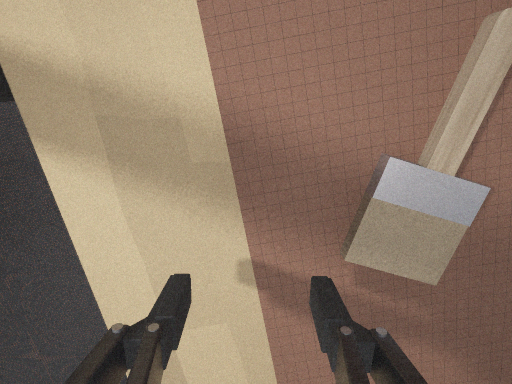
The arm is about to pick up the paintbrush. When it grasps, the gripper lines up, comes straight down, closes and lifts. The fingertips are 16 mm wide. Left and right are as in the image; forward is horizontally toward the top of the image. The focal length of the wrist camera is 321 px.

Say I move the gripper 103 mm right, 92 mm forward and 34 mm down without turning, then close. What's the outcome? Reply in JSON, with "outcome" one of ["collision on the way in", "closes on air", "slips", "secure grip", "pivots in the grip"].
{"outcome": "secure grip"}
